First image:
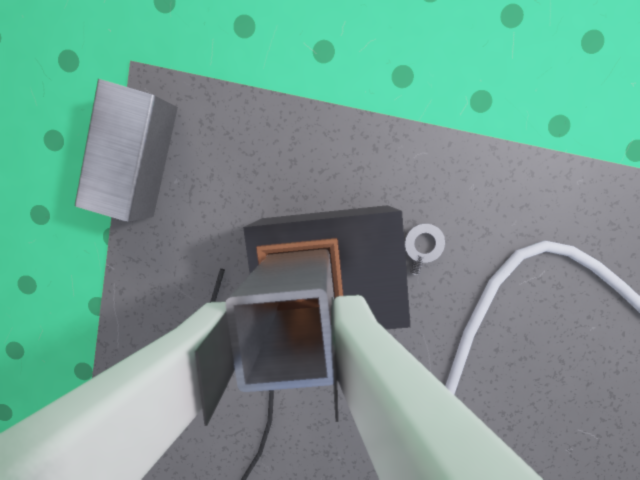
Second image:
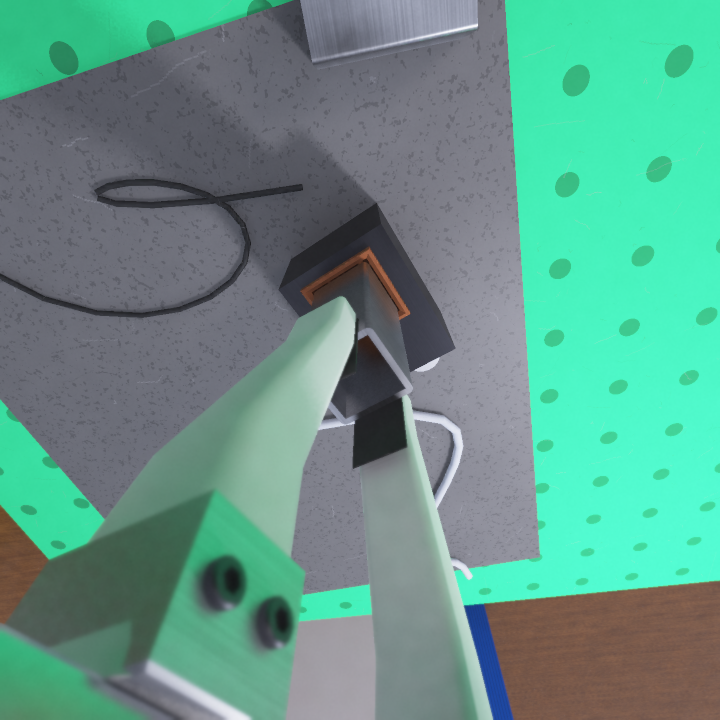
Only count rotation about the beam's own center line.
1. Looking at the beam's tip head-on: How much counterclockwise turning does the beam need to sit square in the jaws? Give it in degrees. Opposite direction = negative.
2.6

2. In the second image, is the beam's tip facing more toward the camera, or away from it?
away

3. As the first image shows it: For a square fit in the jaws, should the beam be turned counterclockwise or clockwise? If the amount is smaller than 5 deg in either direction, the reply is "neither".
neither

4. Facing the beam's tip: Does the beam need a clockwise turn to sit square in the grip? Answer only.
no
